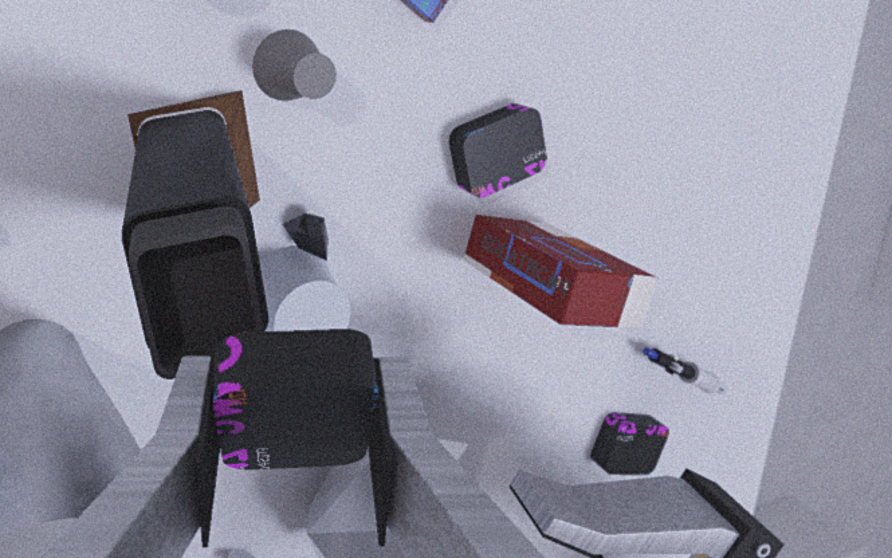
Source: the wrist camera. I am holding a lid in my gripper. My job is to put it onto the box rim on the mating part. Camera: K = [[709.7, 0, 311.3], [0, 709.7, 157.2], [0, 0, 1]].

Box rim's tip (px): (199, 304)
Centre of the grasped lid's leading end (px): (293, 377)
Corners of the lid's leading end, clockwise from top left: (212, 332), (374, 326), (358, 413), (225, 419)
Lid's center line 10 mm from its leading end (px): (295, 422)
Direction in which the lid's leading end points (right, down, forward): [-0.06, -0.73, 0.68]
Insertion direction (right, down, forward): [-0.19, -0.29, 0.94]
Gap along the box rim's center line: 17.4 mm
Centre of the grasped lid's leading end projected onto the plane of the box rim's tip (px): (281, 335)
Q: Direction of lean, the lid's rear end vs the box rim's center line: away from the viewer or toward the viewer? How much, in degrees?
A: Away, 29°
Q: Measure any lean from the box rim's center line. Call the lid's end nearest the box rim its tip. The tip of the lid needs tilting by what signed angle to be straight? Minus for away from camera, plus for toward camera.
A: -29°
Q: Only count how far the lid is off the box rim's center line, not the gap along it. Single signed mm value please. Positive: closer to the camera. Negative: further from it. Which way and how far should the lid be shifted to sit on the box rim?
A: 12.7
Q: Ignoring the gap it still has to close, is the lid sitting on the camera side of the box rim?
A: No
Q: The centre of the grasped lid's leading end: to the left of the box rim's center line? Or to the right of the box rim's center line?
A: Right
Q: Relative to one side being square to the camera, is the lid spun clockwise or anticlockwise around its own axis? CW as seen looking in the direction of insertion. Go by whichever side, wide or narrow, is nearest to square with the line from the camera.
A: Clockwise
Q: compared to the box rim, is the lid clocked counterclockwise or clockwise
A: clockwise
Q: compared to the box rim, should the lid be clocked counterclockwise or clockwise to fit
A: counterclockwise
